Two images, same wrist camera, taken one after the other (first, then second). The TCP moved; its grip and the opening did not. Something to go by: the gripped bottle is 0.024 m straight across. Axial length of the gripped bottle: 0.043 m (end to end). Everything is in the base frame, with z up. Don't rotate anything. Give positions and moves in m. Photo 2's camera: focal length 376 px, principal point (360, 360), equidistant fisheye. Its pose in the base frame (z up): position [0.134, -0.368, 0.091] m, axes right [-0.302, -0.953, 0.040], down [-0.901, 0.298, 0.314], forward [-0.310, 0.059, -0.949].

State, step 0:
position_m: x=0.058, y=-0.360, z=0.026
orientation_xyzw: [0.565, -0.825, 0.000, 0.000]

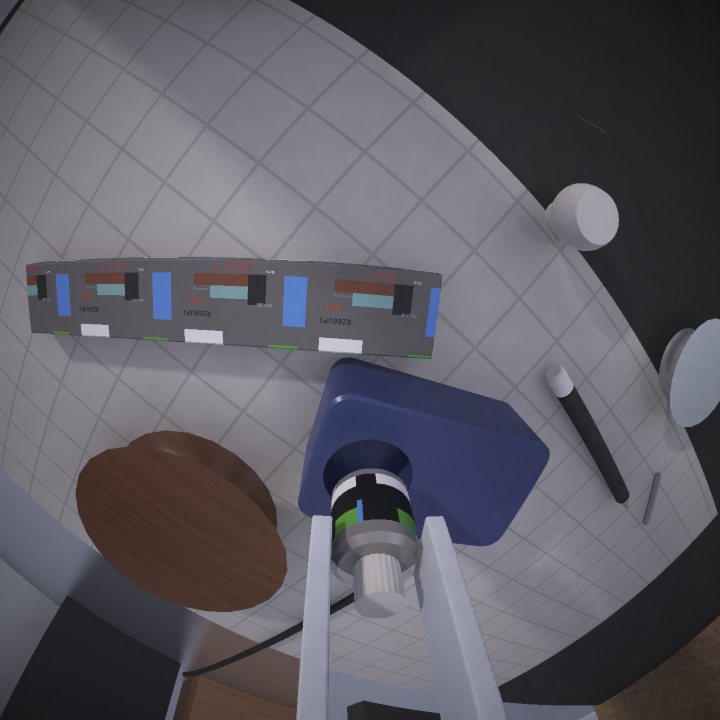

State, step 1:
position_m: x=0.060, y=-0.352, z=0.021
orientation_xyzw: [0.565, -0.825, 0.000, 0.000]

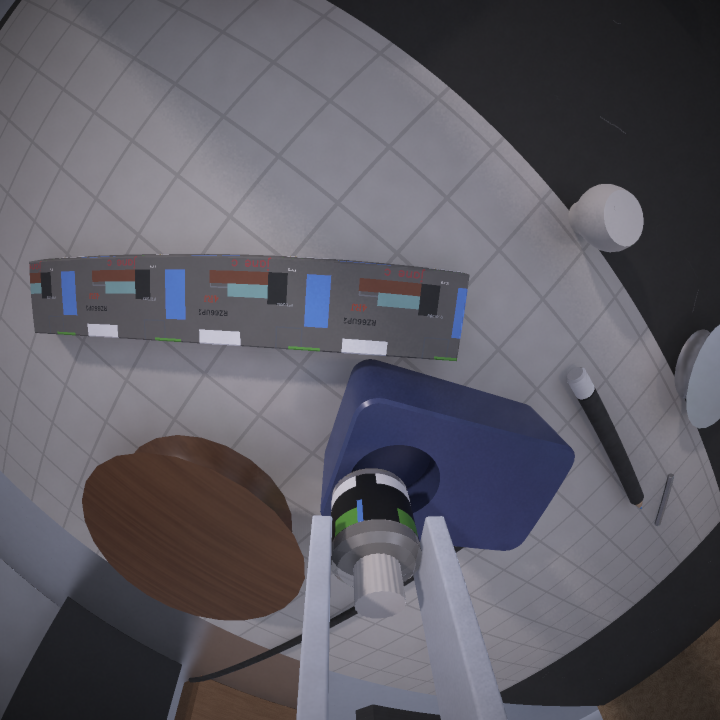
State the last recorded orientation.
[0.565, -0.825, 0.000, 0.000]
